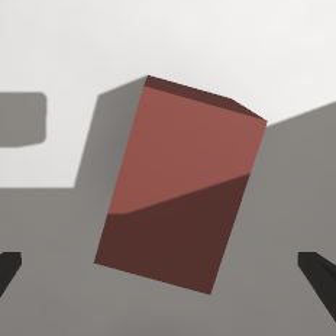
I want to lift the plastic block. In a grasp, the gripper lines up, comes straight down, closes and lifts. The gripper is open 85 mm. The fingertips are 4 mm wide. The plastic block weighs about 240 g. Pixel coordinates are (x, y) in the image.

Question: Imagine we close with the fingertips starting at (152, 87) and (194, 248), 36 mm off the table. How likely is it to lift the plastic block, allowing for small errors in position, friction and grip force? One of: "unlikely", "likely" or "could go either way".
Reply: unlikely
